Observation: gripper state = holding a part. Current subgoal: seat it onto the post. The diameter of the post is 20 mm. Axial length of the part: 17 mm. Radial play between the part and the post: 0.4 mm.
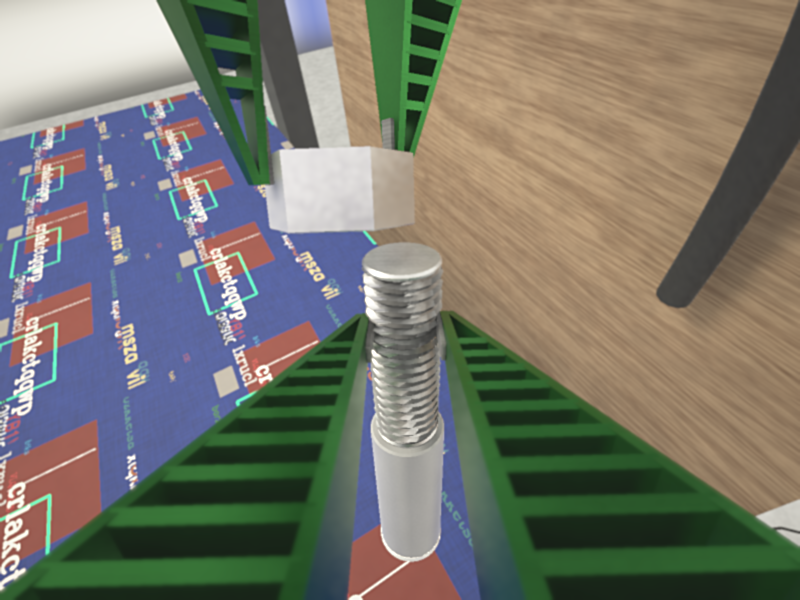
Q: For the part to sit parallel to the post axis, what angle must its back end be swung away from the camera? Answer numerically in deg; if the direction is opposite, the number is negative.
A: -16
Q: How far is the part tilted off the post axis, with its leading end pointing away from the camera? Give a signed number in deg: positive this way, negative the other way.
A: -16
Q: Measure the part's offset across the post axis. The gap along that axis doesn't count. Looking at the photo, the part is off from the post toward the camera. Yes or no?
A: No
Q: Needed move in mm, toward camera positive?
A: 11.0 mm
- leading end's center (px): [342, 226]
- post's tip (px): [401, 257]
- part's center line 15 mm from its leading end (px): [337, 164]
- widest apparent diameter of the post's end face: 76 px
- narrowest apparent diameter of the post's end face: 33 px
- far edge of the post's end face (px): [398, 242]
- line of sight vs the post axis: 65°
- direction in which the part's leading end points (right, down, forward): [0.03, 0.96, 0.26]
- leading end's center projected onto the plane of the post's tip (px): [344, 243]
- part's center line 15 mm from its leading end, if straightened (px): [335, 165]
